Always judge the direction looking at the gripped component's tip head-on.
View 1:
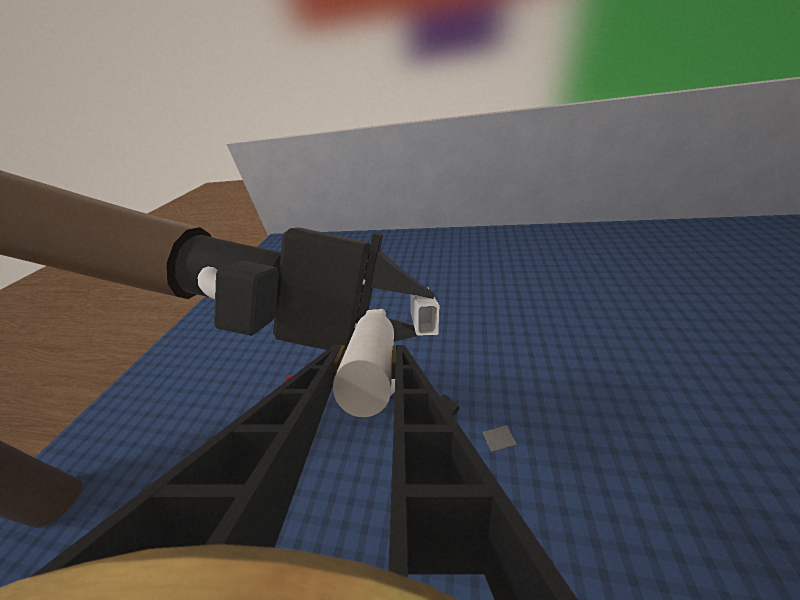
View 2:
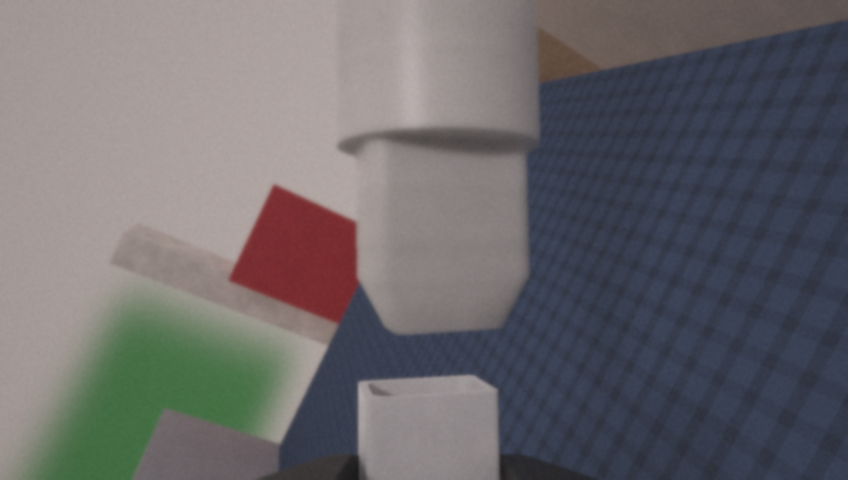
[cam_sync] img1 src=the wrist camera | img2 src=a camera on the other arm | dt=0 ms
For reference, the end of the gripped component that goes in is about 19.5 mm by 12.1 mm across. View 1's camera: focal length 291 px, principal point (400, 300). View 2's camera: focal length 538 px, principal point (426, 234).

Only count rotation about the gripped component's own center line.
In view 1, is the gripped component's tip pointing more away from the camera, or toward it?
away
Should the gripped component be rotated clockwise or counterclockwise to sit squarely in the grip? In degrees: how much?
4° counterclockwise
